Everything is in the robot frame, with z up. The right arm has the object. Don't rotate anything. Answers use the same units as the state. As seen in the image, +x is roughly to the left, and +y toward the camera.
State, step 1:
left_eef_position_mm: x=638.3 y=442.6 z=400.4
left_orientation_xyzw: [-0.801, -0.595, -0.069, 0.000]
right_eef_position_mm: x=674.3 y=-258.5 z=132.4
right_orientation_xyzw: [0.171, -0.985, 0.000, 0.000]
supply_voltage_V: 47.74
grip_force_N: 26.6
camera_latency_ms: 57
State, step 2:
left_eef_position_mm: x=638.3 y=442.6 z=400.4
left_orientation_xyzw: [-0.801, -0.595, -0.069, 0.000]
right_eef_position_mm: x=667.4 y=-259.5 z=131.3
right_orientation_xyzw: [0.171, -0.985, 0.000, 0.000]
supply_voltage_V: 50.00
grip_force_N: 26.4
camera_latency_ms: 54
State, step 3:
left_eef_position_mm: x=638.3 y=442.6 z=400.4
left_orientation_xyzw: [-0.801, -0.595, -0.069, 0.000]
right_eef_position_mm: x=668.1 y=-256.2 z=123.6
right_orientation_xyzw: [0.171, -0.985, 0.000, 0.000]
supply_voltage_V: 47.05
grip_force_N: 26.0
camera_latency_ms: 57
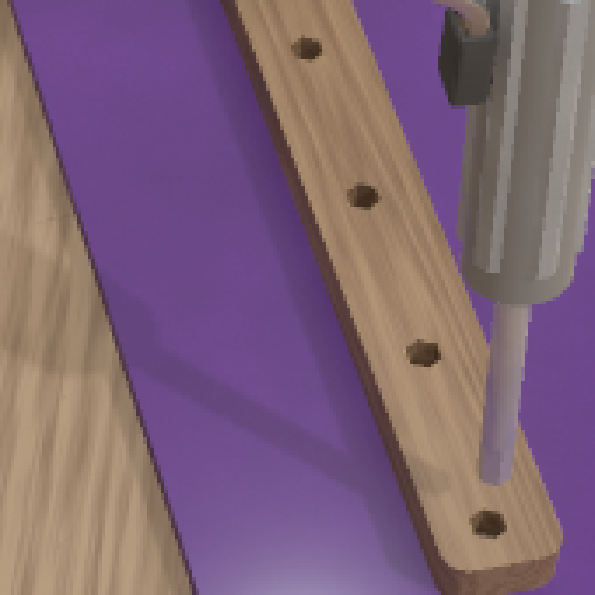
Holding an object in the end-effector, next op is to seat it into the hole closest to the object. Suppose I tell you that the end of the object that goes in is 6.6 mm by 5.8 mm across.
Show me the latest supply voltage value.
47.05 V
